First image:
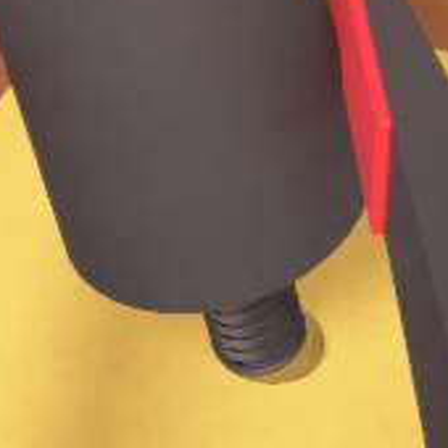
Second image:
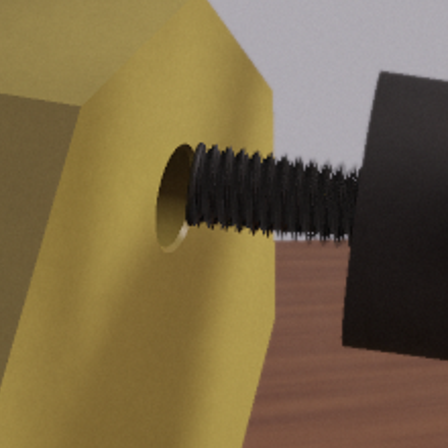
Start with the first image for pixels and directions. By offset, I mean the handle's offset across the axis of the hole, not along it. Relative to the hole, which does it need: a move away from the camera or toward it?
away

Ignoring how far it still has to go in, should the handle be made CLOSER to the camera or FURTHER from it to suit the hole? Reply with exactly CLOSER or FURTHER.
FURTHER

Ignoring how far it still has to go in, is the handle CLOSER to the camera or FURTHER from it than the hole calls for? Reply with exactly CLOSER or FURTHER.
CLOSER

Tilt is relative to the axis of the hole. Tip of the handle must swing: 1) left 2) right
1

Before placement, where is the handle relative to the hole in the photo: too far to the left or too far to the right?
It's too far to the left.

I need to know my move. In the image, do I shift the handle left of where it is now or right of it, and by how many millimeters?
Right of it, 0.7 mm
